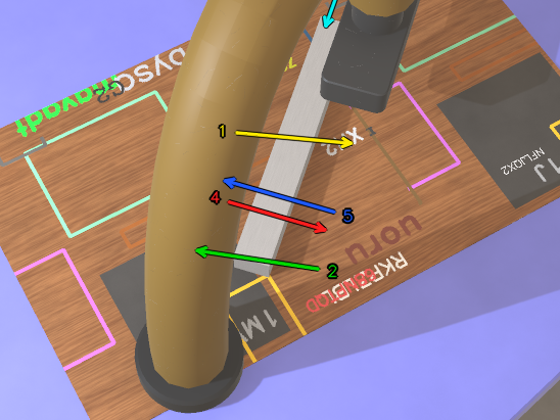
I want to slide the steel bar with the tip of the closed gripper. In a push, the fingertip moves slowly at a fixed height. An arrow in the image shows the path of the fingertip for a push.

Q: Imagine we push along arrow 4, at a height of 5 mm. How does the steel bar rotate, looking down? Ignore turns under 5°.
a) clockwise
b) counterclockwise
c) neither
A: b

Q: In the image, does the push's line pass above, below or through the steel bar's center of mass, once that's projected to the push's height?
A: Below it

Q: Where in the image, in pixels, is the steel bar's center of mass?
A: (296, 140)

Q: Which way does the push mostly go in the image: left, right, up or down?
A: right

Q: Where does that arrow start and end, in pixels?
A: From (229, 202) to (324, 229)
